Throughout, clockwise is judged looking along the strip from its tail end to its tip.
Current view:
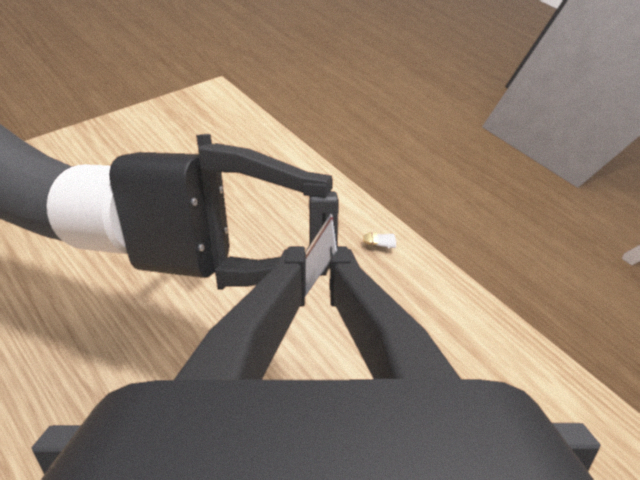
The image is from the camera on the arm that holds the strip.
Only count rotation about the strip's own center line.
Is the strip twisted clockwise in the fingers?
yes
